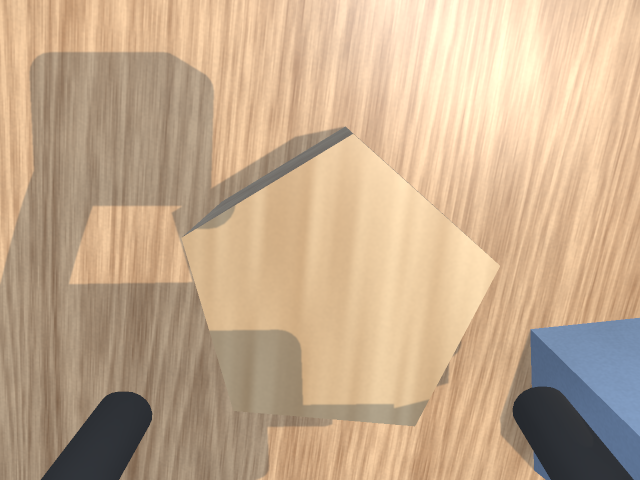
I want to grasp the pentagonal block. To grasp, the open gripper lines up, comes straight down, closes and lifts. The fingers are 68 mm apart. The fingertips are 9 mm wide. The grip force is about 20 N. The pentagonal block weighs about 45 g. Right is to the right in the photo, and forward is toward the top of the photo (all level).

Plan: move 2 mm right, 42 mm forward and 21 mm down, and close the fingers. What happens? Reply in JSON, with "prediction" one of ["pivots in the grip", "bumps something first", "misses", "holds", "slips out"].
{"prediction": "slips out"}

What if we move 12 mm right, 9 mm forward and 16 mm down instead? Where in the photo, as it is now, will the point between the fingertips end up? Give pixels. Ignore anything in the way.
[384, 328]

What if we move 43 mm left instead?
[107, 405]

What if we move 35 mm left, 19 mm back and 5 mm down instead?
[162, 474]

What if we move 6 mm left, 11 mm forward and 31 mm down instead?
[306, 296]

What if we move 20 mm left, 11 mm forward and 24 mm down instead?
[242, 305]

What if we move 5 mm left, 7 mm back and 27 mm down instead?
[310, 373]
